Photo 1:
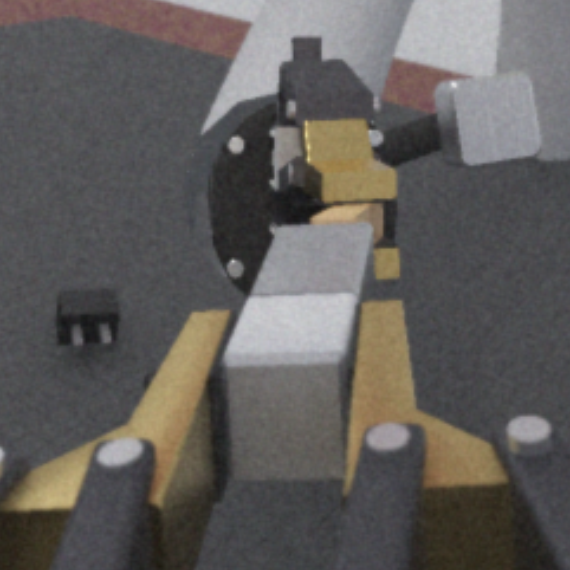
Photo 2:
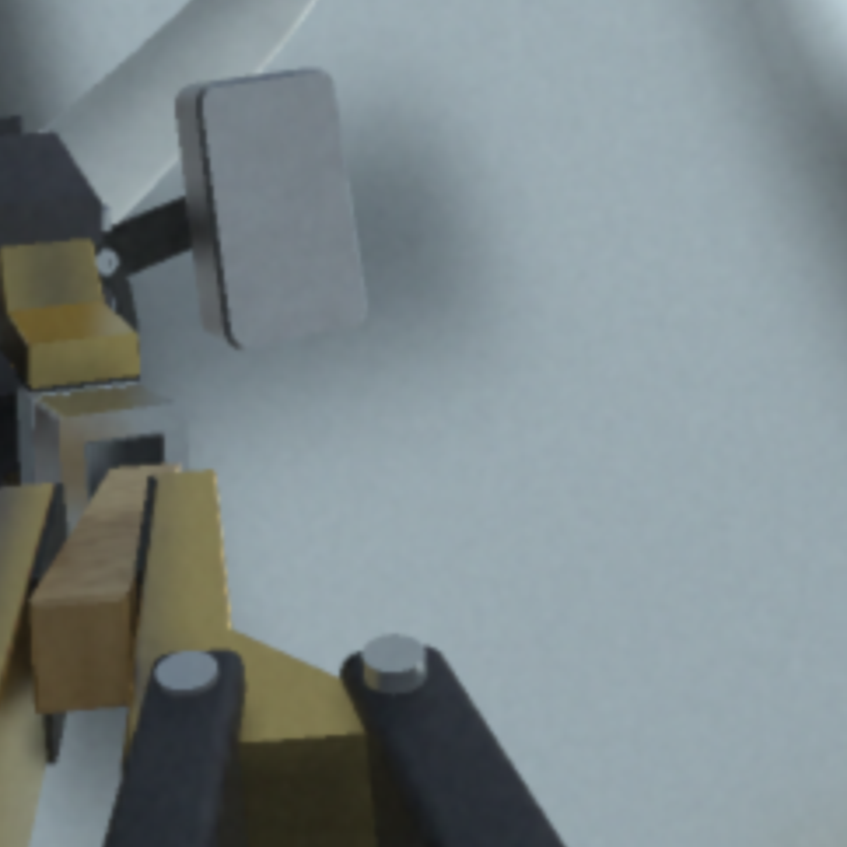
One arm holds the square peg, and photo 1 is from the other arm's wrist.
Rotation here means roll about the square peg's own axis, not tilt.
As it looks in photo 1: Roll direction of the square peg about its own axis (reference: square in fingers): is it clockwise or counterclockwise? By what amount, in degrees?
0.0°
